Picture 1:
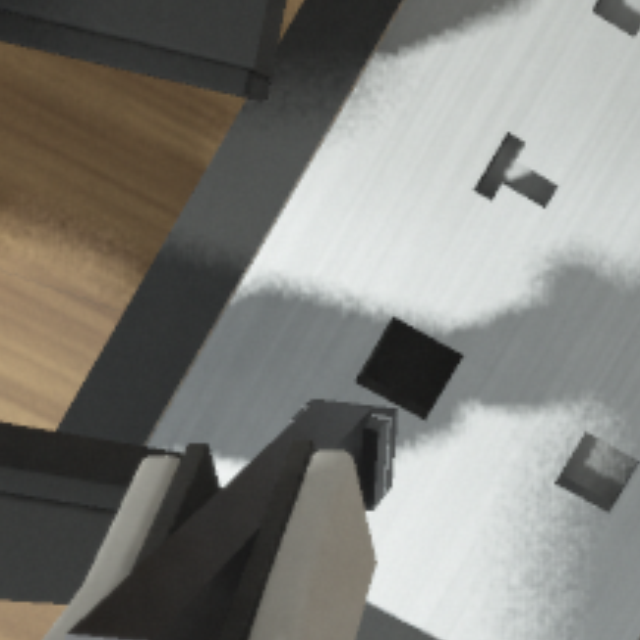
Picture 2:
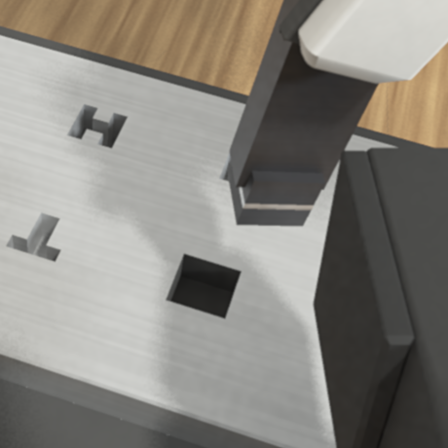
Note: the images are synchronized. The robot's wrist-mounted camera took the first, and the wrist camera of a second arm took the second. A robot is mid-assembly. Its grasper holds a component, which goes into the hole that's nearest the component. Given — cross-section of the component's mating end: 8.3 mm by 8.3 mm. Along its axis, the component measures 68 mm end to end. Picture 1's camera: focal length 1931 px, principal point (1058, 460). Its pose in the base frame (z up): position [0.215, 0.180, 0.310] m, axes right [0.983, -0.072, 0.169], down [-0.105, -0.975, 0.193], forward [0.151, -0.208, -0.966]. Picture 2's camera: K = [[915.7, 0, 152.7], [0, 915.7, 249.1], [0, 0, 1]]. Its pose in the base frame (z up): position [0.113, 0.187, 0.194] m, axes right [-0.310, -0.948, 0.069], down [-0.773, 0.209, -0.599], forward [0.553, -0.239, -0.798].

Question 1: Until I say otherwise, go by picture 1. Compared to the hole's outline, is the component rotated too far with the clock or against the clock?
against
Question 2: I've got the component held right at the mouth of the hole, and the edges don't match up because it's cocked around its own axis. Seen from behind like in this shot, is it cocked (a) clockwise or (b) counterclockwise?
b
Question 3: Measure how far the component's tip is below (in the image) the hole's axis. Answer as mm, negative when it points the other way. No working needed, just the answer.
4.3
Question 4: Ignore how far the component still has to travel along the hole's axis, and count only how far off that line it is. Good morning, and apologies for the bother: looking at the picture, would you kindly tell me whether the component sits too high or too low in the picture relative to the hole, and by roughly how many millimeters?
Too low, by 4.3 mm
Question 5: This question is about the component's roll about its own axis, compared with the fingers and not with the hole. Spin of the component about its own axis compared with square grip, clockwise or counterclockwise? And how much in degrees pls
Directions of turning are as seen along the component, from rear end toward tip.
clockwise, 9°
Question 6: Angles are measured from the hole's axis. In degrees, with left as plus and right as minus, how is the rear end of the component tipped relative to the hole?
+4°
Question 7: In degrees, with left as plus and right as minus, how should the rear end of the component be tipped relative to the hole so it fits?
-4°
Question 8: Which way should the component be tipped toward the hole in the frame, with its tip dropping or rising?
dropping
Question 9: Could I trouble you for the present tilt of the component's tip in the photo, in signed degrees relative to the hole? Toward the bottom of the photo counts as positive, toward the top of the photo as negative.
-5°
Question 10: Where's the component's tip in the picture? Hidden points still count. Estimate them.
(353, 441)
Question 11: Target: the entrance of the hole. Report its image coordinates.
(409, 368)
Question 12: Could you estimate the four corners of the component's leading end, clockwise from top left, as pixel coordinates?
(315, 399), (396, 409), (391, 483), (311, 474)
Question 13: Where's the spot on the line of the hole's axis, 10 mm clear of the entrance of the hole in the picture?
(394, 382)
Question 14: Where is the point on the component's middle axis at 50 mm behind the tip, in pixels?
(192, 616)
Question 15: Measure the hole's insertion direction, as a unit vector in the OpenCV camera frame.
[-0.17, -0.19, 0.97]
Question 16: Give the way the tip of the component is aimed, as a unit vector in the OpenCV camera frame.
[-0.11, -0.28, 0.96]
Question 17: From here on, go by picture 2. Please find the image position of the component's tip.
(263, 199)
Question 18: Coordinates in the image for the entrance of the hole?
(204, 285)
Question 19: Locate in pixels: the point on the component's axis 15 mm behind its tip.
(300, 115)
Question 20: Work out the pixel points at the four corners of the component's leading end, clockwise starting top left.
(227, 173), (288, 175), (300, 226), (236, 225)
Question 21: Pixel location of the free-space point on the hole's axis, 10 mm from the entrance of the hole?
(212, 242)
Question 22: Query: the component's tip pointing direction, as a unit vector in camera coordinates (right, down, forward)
[-0.16, 0.56, 0.81]
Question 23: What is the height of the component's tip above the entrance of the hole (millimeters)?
20.7 mm
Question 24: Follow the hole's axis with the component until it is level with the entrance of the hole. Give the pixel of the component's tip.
(238, 295)
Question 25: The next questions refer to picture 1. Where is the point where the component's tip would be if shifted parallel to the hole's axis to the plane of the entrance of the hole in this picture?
(388, 407)
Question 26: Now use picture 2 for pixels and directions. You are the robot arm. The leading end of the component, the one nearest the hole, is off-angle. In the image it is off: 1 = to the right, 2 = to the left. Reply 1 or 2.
2
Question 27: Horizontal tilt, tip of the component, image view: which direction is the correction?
Right
